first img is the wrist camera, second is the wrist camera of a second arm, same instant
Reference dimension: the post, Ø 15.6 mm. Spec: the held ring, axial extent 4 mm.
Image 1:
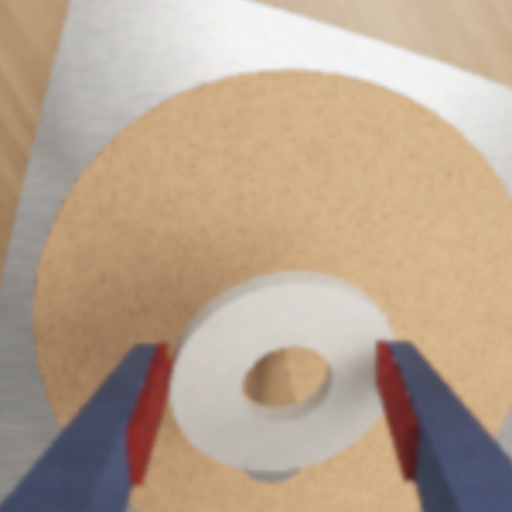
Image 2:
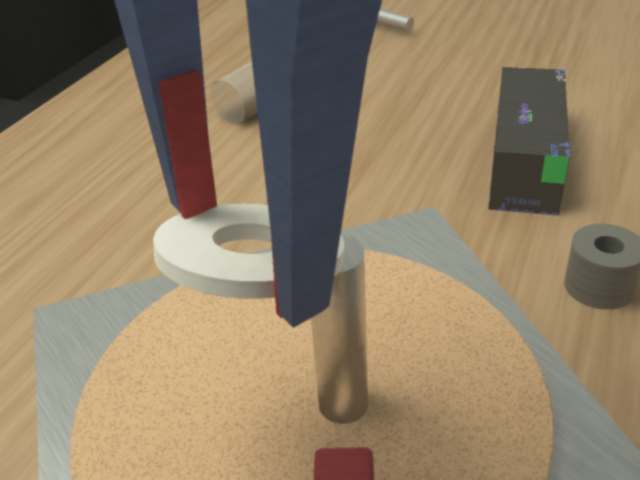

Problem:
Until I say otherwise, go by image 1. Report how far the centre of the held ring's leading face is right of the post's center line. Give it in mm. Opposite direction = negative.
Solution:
5.2
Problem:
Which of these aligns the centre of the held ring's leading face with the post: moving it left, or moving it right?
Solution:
Left
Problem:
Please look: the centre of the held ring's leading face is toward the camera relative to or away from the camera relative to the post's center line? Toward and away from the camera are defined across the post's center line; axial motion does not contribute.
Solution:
Toward
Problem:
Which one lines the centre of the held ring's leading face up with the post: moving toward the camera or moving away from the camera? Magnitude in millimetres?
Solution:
Away, 23.3 mm
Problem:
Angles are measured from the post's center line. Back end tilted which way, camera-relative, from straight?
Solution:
Away from the camera.
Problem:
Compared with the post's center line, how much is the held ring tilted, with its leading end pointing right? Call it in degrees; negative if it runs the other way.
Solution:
-5
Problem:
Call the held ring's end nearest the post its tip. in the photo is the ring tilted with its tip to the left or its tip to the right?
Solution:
left
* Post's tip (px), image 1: (272, 452)
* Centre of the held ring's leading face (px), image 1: (282, 371)
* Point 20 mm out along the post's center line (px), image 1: (280, 500)
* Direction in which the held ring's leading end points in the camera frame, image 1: [-0.16, -0.45, 0.88]
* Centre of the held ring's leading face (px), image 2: (249, 254)
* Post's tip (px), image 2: (334, 253)
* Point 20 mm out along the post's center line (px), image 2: (330, 189)
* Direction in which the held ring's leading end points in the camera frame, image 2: [-0.07, 0.91, 0.41]
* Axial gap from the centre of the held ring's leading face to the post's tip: 11.3 mm
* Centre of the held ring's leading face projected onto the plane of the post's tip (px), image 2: (255, 290)
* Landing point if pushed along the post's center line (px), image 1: (278, 350)
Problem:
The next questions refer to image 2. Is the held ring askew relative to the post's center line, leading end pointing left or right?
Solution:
Left
